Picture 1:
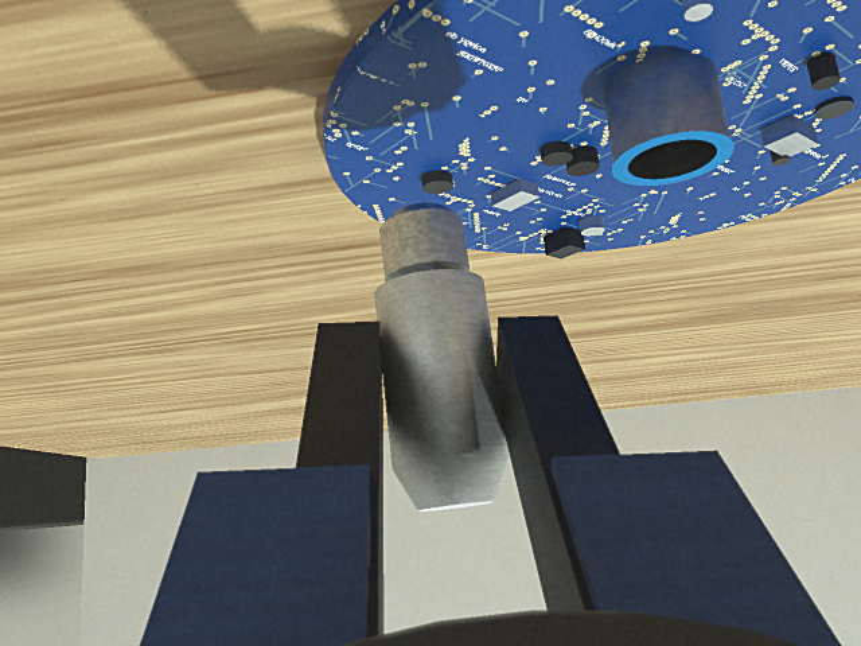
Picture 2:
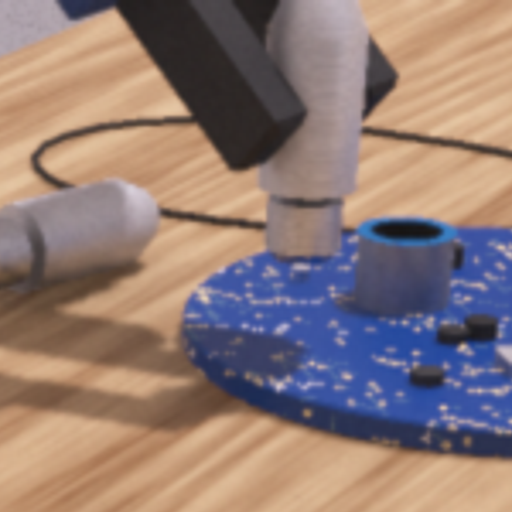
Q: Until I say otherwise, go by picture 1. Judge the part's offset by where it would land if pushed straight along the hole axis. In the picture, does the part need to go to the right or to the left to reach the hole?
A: It needs to go to the right.

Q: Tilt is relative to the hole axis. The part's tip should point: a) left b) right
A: b

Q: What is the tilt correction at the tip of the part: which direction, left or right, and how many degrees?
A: Right, 3°
